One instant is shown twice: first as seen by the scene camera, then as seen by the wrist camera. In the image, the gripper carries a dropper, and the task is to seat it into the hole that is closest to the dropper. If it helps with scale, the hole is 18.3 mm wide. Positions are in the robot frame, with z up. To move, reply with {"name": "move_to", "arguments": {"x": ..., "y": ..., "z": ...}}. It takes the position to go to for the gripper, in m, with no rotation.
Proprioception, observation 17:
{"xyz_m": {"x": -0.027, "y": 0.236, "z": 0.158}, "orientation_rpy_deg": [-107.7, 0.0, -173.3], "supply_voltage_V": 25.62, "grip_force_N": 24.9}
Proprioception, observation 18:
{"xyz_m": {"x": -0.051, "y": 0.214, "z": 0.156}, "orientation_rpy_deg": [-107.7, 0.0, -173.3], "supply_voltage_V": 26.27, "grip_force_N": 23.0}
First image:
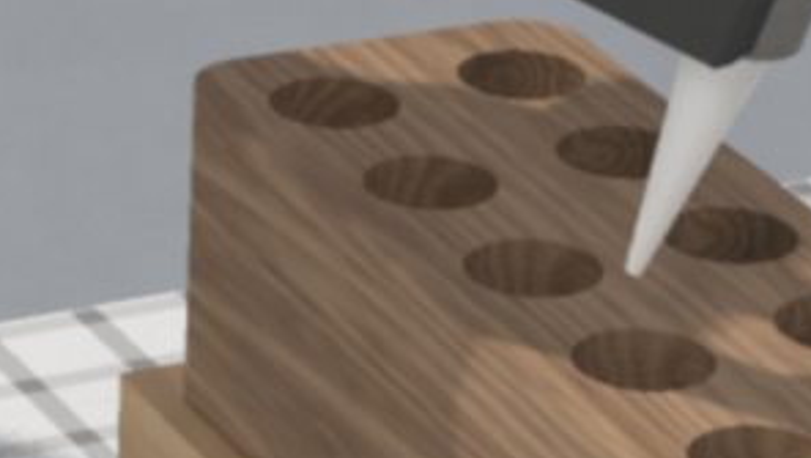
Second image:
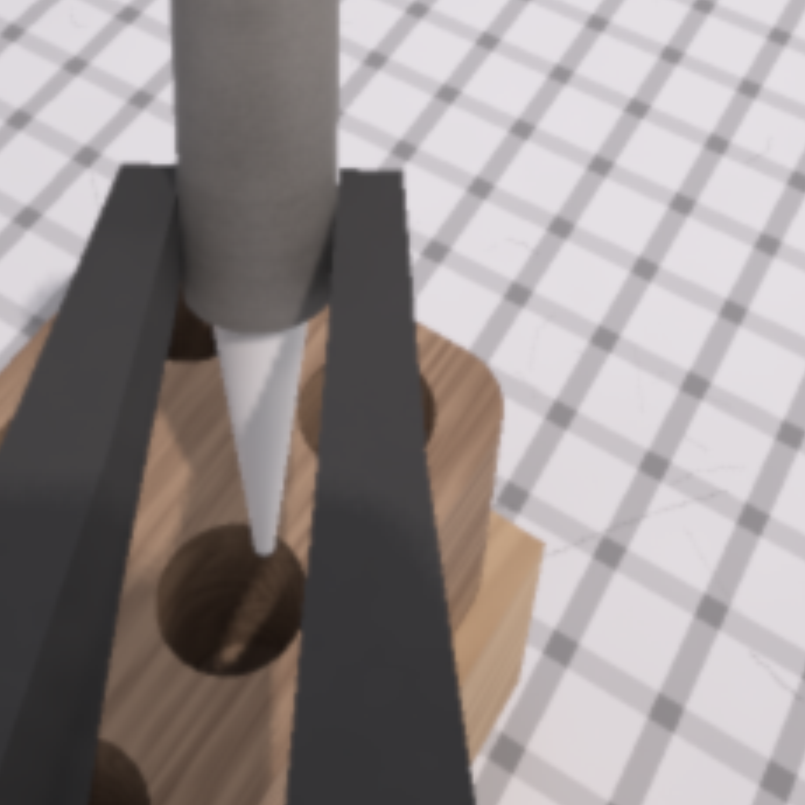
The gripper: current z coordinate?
0.156
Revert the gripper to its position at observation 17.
{"name": "move_to", "arguments": {"x": -0.027, "y": 0.236, "z": 0.158}}
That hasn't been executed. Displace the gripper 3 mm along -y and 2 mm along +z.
{"name": "move_to", "arguments": {"x": -0.051, "y": 0.211, "z": 0.158}}
